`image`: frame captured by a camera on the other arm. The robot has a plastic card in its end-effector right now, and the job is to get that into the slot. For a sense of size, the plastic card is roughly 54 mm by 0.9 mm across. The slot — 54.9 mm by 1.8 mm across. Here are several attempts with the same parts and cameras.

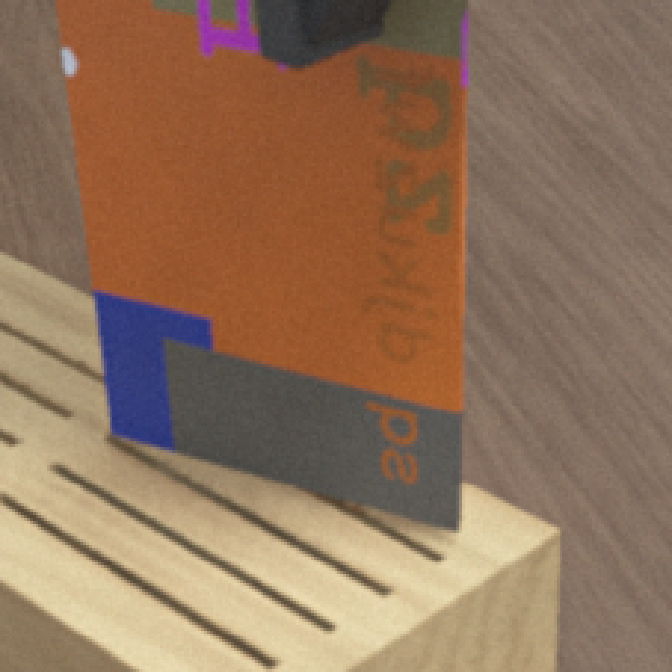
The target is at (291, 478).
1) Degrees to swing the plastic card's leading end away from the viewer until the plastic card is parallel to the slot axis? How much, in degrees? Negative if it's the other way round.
4

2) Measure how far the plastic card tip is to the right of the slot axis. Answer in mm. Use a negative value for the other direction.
-2

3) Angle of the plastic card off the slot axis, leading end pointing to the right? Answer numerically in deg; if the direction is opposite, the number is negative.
-2

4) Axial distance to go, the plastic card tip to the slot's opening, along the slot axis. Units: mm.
2 mm

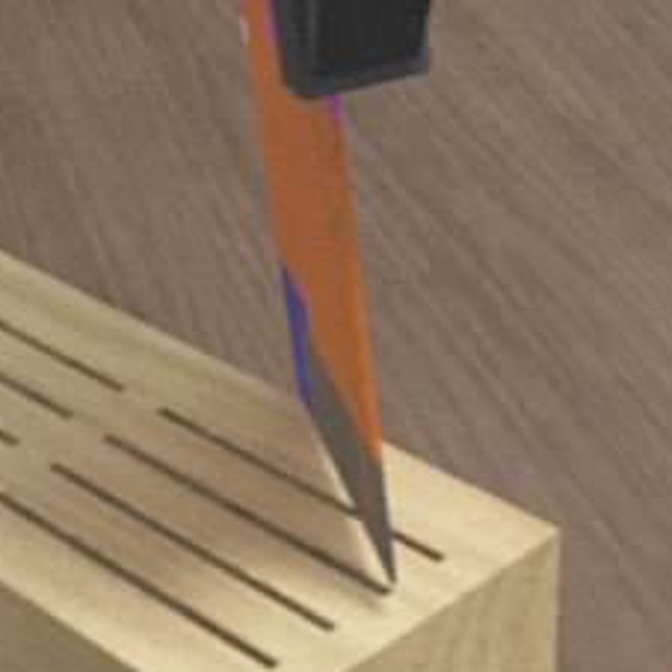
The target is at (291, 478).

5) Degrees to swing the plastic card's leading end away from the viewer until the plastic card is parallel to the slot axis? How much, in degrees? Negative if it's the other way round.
5

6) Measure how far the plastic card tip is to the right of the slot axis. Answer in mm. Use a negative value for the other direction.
7

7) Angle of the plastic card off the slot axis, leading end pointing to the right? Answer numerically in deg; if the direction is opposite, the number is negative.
4

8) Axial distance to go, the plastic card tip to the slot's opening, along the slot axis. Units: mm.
3 mm

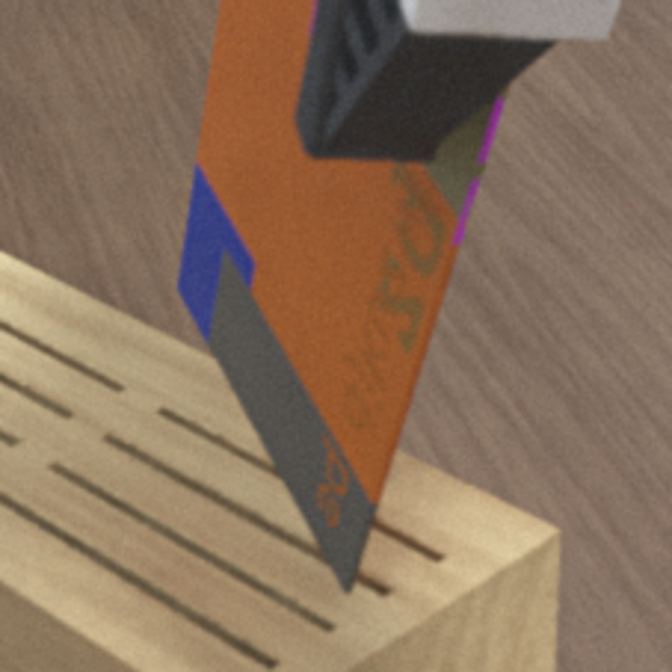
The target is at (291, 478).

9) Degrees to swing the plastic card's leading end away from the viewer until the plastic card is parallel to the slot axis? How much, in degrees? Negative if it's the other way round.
-15

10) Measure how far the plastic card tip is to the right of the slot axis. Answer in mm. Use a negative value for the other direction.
-4

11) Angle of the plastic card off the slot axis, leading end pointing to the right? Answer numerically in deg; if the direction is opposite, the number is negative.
-13

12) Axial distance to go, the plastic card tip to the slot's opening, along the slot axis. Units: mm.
9 mm

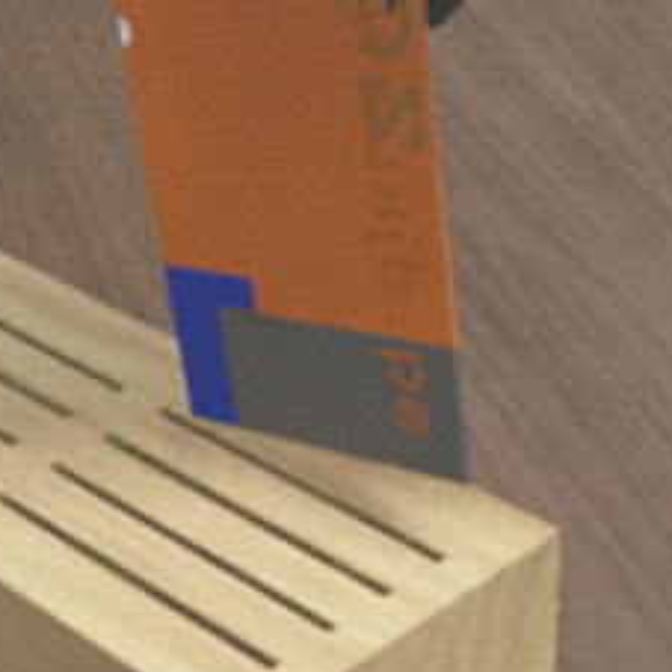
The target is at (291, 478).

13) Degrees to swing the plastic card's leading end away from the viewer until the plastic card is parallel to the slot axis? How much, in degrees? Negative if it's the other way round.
13

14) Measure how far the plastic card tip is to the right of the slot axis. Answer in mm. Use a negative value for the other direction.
4

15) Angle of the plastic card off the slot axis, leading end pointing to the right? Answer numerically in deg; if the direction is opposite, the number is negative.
4

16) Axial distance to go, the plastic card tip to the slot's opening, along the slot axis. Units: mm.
7 mm

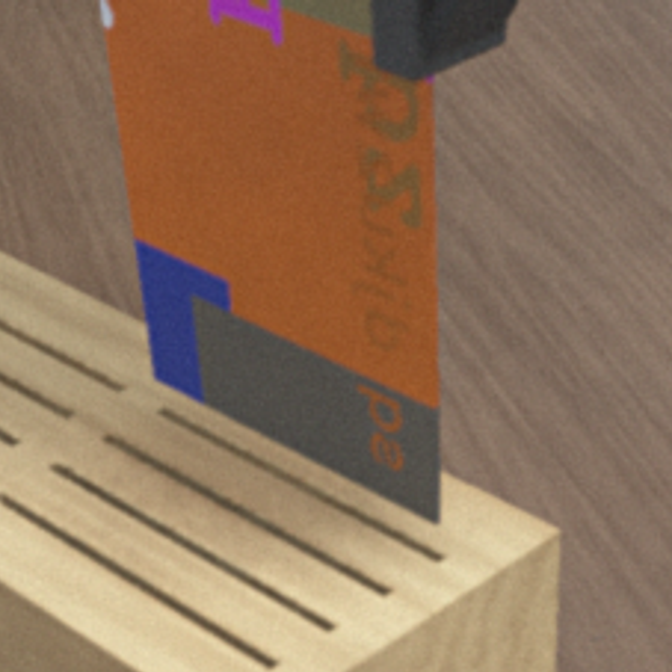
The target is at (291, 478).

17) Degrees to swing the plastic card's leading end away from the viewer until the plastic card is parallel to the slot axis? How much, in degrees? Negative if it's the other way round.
0

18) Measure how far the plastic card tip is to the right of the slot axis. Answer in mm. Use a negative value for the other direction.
0

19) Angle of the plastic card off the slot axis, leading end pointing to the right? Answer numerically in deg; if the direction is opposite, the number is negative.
0

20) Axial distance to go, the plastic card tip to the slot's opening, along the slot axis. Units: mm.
5 mm

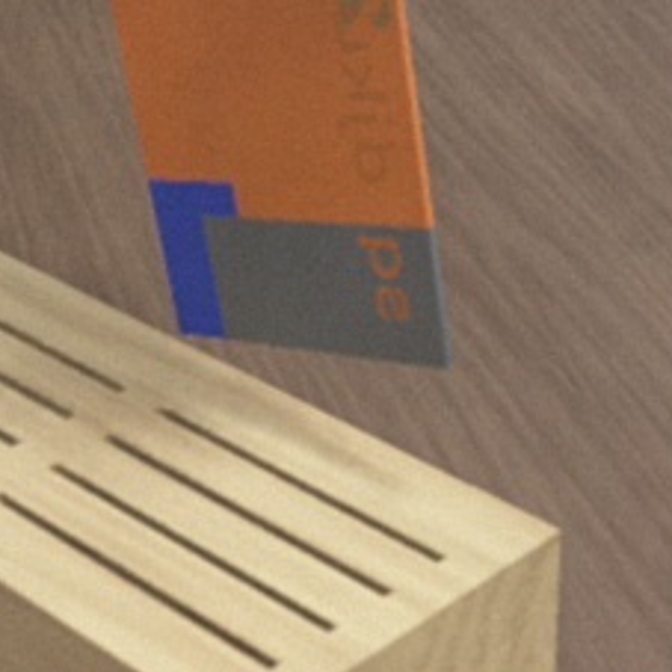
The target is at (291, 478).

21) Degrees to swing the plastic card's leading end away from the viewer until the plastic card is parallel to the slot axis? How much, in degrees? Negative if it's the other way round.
15

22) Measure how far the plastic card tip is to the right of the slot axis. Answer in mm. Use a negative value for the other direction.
3

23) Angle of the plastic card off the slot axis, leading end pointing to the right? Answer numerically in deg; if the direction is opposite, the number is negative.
6

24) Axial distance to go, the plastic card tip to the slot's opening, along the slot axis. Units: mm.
15 mm

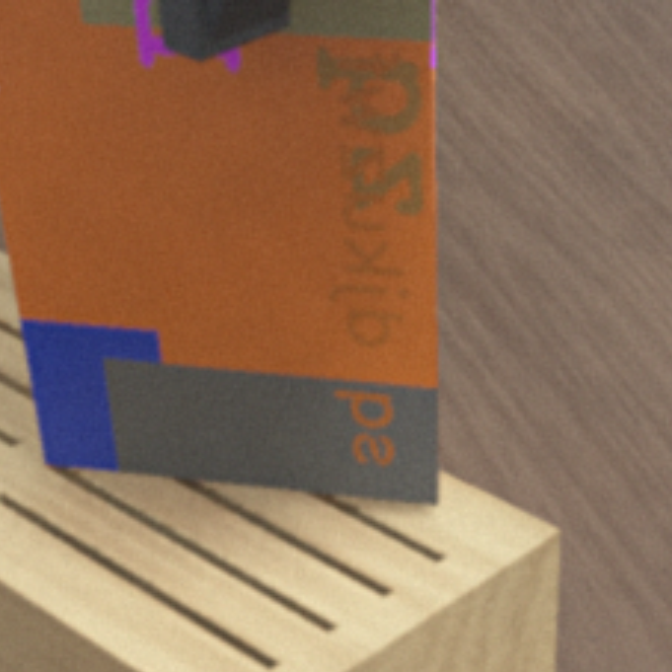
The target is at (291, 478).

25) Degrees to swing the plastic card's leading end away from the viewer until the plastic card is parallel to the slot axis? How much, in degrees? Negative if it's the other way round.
3

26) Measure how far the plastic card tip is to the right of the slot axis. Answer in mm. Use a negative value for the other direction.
-7

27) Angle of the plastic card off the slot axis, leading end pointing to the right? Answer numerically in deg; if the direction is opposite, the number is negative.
-1

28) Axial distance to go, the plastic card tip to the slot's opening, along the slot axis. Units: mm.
2 mm
